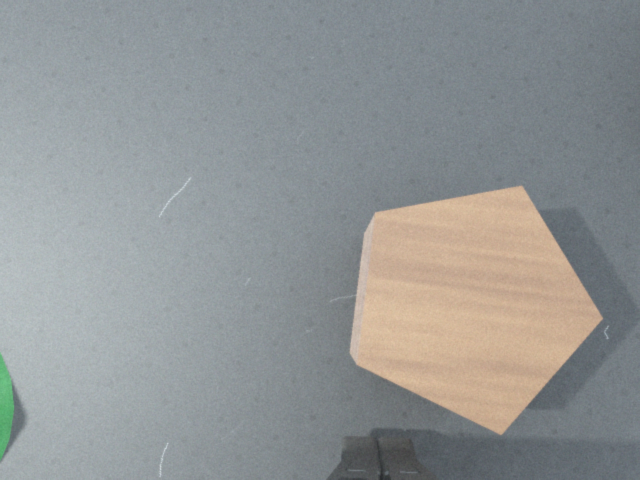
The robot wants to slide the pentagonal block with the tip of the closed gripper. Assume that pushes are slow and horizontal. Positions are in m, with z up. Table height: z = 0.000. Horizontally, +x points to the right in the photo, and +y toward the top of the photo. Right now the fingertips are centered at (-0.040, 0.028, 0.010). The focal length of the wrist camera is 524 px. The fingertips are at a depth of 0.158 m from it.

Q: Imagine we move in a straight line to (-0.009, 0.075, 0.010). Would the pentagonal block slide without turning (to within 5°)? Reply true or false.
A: false

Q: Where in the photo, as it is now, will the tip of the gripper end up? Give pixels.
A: (473, 303)

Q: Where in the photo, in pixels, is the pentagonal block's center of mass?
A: (453, 302)

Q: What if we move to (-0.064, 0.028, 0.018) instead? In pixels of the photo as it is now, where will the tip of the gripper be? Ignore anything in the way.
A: (295, 466)

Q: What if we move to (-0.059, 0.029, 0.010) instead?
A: (312, 456)

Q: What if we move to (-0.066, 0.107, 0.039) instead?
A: (286, 180)
